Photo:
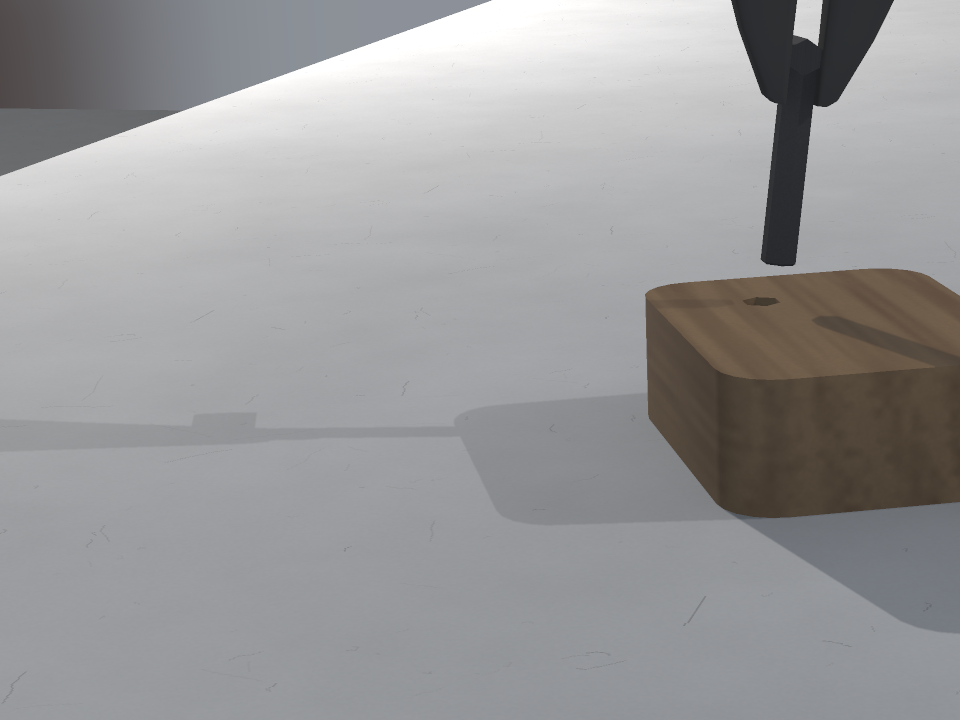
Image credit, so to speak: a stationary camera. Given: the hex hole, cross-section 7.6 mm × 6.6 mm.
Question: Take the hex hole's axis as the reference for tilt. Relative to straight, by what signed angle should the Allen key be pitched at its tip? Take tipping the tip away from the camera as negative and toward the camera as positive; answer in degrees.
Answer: -4.2°

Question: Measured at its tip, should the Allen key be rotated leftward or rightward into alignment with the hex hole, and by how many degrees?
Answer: Rightward, 6.6°

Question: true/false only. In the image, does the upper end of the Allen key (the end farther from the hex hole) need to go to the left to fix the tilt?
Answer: true

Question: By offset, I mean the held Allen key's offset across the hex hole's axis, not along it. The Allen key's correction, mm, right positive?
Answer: -3 mm
